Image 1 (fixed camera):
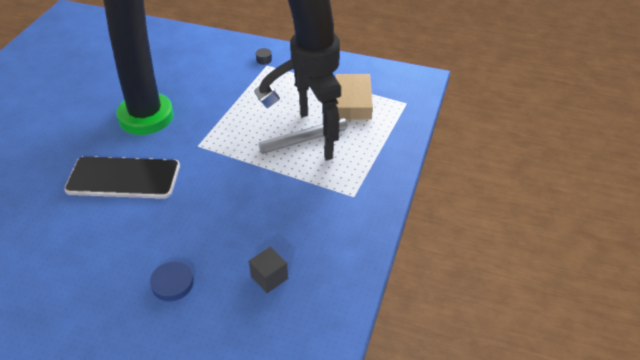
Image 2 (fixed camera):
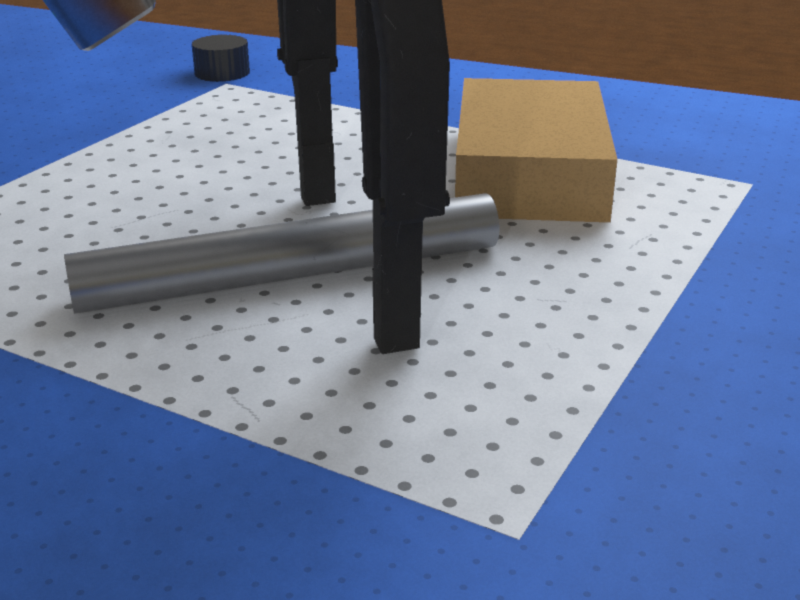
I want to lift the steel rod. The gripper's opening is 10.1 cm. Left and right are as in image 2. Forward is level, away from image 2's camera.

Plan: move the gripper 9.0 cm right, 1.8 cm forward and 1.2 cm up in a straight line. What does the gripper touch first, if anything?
The sponge
